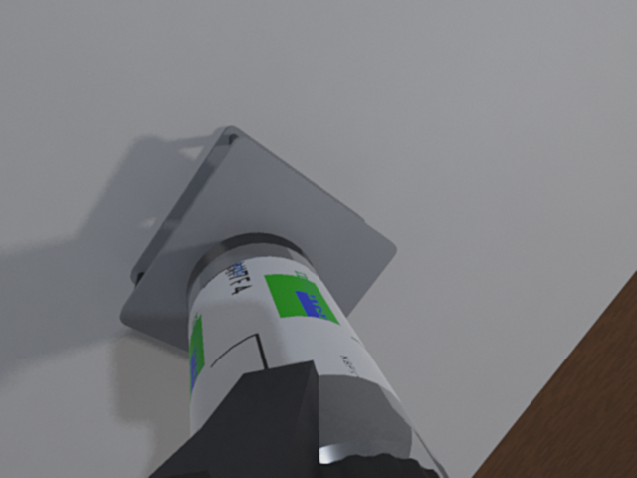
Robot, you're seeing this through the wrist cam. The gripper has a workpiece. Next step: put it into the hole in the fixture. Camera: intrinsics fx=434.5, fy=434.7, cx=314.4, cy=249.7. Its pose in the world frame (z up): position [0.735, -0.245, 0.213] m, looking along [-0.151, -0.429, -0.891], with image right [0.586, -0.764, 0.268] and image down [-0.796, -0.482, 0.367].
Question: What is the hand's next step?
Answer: It's lined up and straight, so slide it straight in.
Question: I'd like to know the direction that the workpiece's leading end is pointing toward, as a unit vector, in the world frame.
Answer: [0.00, 0.00, -1.00]
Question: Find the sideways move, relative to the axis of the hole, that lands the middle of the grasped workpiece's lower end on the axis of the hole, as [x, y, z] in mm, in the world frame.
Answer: [0.0, 0.2, 0.0]
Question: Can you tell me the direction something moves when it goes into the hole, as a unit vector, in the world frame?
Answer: [0.00, 0.00, -1.00]
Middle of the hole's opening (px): [253, 293]
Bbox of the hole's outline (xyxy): [186, 232, 316, 349]
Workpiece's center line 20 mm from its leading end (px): [264, 326]
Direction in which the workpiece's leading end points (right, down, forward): [-0.27, -0.37, 0.89]
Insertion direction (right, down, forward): [-0.27, -0.37, 0.89]
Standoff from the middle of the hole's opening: 9 mm
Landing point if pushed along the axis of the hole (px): [254, 294]
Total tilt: 0 deg
